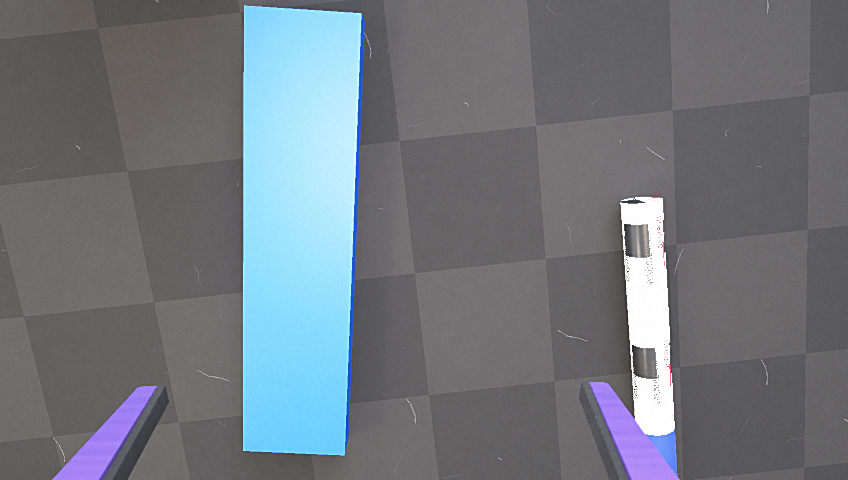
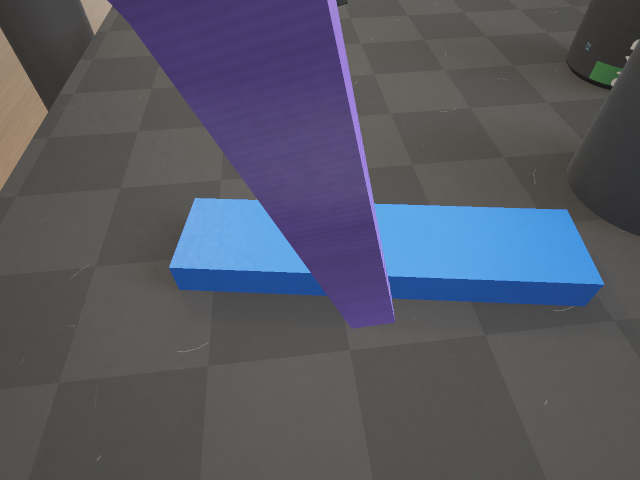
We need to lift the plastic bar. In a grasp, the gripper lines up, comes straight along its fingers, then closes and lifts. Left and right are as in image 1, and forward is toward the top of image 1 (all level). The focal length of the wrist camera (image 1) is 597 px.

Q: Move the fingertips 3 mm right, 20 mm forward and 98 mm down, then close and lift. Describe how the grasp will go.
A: A finger hits the plastic bar on the way in.

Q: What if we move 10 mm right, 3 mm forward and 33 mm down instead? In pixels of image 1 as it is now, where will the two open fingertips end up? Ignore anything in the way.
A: [241, 335] and [582, 332]

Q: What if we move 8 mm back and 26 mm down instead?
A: [204, 379] and [555, 376]

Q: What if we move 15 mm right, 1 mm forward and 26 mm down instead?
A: [253, 348] and [605, 346]
